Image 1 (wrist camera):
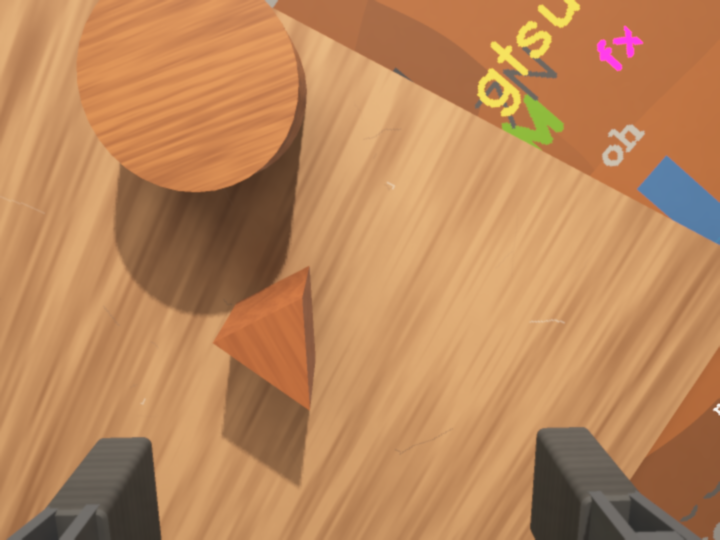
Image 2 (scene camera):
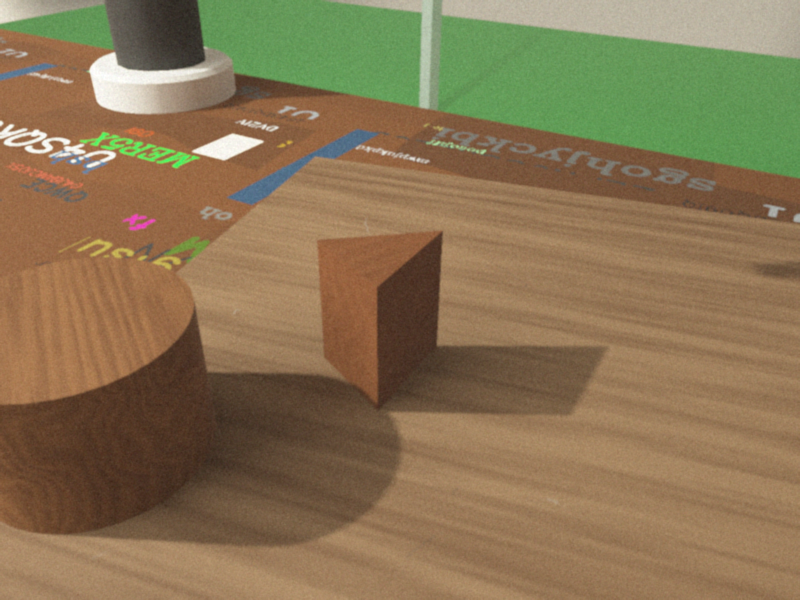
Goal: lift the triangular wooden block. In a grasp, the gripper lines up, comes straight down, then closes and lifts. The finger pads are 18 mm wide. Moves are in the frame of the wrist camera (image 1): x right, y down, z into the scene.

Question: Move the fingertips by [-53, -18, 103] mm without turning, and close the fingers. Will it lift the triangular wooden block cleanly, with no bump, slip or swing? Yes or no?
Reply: No

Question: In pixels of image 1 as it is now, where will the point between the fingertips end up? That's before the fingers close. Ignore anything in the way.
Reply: [202, 324]

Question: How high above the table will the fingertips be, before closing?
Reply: 15 mm
